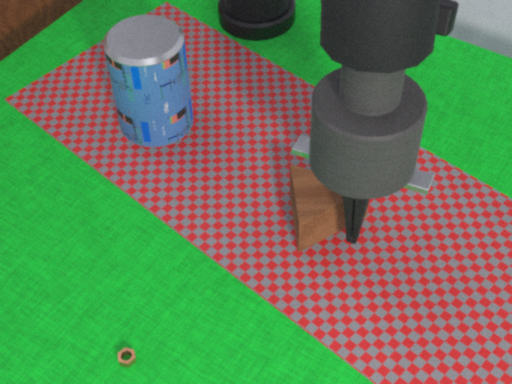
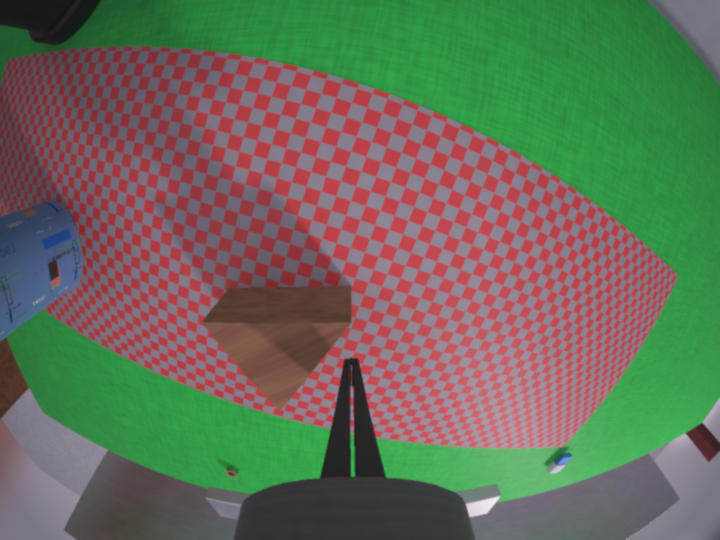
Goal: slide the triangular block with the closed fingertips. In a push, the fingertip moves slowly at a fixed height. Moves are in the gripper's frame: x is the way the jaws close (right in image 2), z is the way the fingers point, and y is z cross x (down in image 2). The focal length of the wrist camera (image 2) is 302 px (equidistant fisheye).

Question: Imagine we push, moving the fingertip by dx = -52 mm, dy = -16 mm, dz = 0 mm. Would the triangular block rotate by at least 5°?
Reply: Yes

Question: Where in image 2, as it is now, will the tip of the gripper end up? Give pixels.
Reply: [261, 338]

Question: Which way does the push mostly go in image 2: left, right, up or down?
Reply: left

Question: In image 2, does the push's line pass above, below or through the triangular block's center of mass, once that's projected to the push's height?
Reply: Below it

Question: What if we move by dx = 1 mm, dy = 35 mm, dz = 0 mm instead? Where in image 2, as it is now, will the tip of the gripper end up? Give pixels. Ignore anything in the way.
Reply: [353, 402]
